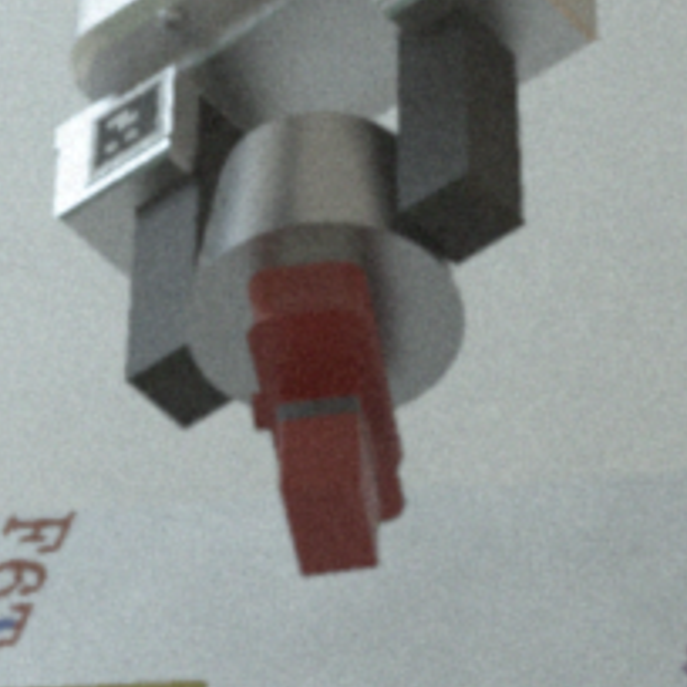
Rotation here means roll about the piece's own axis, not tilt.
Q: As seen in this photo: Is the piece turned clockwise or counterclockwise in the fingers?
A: clockwise

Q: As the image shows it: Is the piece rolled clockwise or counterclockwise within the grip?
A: clockwise

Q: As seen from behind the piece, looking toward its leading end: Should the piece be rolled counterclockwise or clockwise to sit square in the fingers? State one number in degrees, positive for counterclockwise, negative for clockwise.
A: -30
